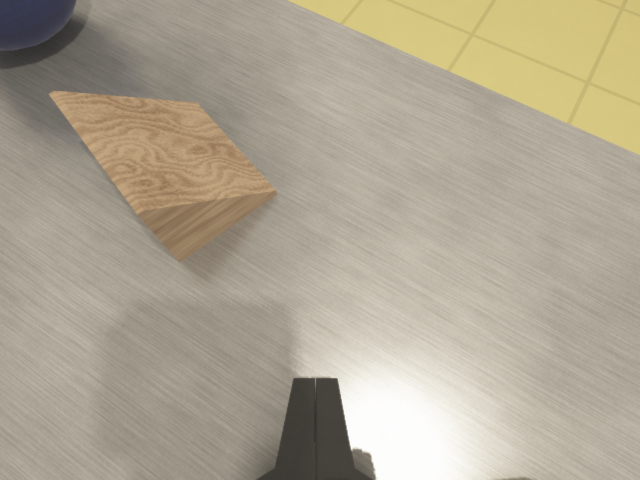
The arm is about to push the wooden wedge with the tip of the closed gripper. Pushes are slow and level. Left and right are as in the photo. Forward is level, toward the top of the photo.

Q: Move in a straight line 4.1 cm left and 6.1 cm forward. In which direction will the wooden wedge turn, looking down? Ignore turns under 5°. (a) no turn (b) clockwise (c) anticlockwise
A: a
